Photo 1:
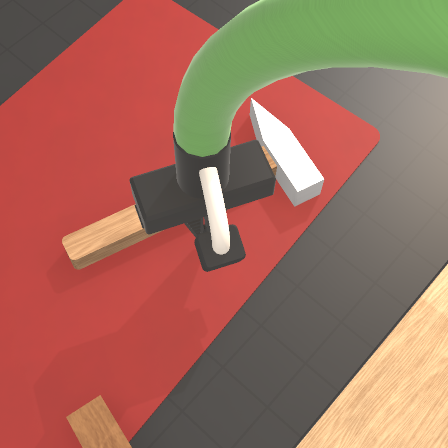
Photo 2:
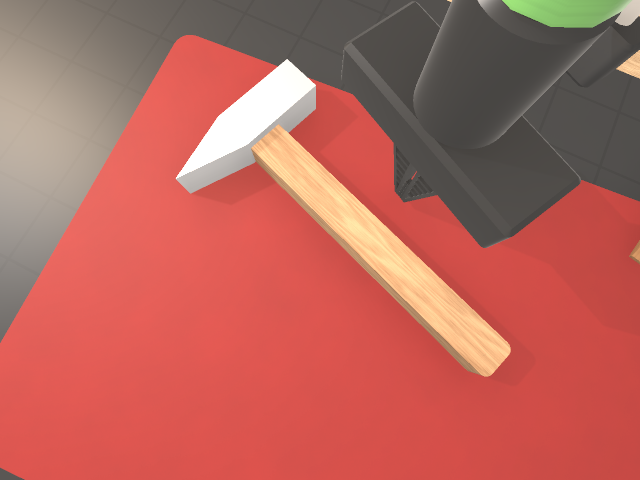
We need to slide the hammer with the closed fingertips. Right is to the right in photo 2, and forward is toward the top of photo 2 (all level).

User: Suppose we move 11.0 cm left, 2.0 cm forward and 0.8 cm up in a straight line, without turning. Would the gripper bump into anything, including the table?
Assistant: Yes.
